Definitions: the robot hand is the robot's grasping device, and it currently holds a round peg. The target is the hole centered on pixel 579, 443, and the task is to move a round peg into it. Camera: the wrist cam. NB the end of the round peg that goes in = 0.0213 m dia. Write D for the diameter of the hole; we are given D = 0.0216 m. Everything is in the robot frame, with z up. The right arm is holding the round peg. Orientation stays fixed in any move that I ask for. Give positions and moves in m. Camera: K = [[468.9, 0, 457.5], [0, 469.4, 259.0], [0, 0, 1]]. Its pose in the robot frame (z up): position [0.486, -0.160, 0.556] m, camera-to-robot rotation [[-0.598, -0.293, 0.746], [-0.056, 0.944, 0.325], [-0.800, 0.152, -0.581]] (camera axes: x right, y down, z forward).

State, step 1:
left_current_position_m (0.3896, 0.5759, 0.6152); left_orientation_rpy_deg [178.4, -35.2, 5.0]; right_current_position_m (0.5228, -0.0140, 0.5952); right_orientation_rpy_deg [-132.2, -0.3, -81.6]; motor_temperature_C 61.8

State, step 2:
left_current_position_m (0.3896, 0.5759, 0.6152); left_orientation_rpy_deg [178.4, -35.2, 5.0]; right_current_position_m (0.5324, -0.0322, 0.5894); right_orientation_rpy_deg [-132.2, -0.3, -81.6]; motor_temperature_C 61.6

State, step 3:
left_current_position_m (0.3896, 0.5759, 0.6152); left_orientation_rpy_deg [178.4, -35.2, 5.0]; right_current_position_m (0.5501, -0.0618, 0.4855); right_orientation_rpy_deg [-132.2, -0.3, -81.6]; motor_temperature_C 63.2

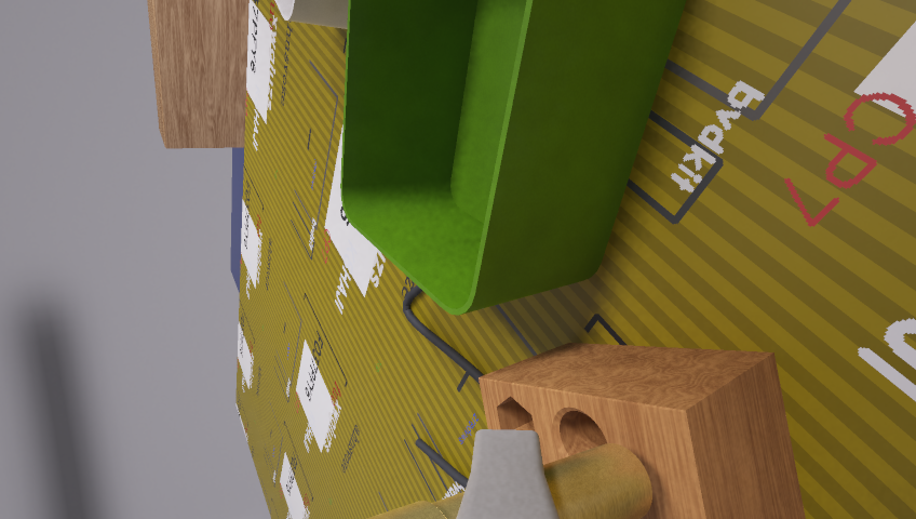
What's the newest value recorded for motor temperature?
63.2 C
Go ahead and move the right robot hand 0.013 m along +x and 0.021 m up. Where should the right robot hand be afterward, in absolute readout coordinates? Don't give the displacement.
(0.5631, -0.0618, 0.5065)
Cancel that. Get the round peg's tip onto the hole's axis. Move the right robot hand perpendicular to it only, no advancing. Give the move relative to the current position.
(0.0219, 0.0065, 0.0000)
